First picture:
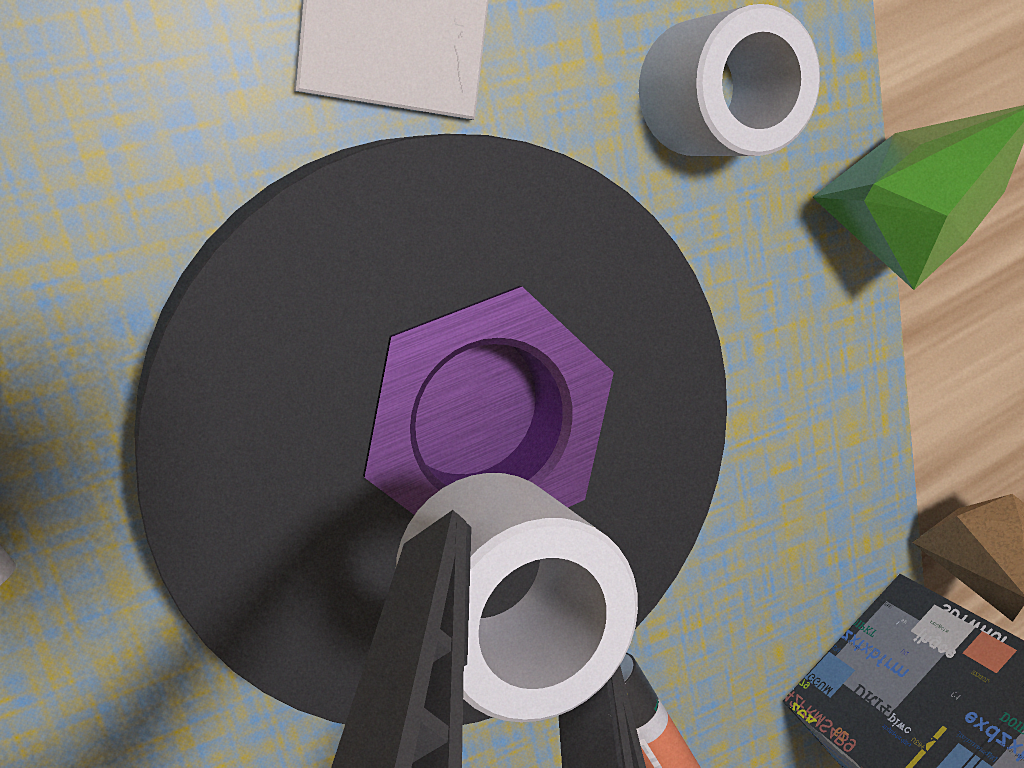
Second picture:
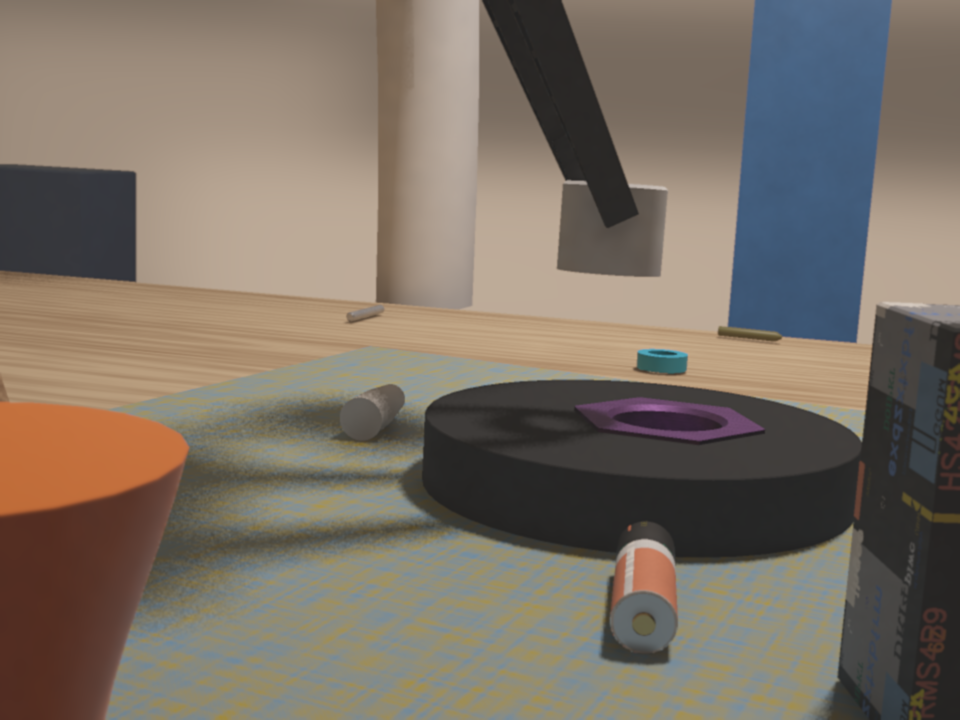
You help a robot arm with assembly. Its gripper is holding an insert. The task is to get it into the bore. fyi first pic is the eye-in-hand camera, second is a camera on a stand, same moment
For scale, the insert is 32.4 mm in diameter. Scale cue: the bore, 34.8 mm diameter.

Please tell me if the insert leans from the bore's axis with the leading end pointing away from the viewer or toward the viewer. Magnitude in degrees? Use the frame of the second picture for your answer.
2° toward
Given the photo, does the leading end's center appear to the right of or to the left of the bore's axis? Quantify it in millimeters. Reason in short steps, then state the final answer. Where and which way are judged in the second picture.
Leading end at (608, 272), bore at (667, 417)
Gap along the axis ≈ 44.9 mm
Pushed straight in, it lands at (599, 413)
Its miss has a component of 68.3 px to the left
Scale that way ≈ 3.17 px/mm
Offset = 68.3 / 3.17 = 21.5 mm
Final answer: 21.5 mm left
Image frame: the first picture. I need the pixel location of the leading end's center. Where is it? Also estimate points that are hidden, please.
(485, 562)
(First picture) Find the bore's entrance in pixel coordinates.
(493, 423)
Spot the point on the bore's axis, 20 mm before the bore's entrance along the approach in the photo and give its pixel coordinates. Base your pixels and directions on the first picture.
(527, 447)
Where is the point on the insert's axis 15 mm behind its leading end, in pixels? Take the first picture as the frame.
(515, 593)
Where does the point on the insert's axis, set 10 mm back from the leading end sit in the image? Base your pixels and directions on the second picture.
(610, 240)
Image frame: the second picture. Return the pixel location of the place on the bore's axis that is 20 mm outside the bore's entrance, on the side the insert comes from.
(672, 355)
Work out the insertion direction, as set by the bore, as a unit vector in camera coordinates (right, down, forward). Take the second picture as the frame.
[-0.05, 0.98, 0.17]
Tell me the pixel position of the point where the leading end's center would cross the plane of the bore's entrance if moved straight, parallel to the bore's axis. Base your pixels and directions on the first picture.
(416, 484)
